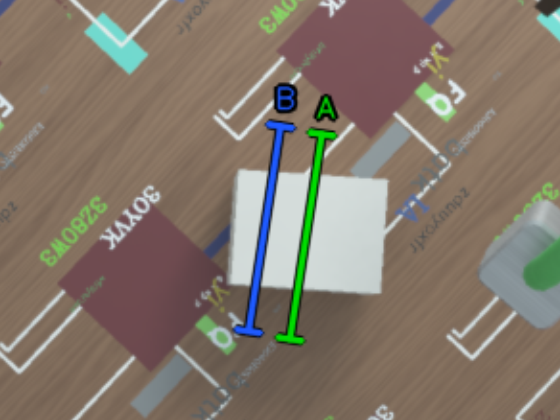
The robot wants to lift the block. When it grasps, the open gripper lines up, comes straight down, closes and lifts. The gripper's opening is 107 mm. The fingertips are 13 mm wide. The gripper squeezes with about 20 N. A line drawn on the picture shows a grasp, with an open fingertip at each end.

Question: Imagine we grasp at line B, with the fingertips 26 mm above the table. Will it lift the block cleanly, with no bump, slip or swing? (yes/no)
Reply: yes
